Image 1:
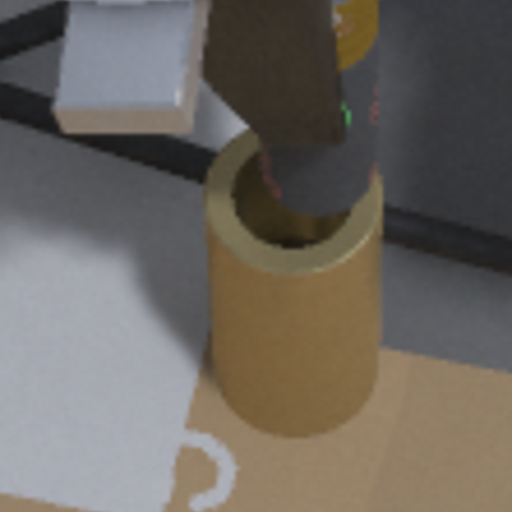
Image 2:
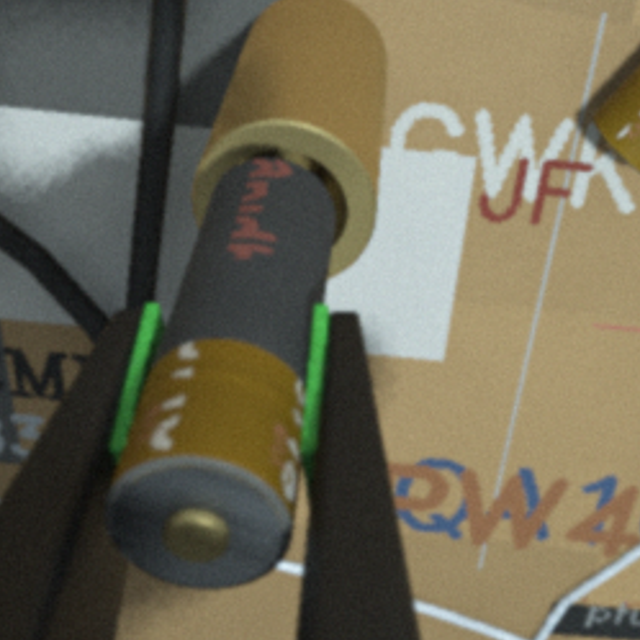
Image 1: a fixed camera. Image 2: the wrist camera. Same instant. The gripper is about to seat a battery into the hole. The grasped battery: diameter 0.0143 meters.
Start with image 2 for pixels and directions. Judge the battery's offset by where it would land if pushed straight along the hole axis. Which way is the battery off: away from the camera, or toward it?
toward
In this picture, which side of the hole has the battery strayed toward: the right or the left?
It has strayed toward the left.
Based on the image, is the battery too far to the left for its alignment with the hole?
Yes
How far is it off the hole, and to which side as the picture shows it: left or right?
1 mm to the left
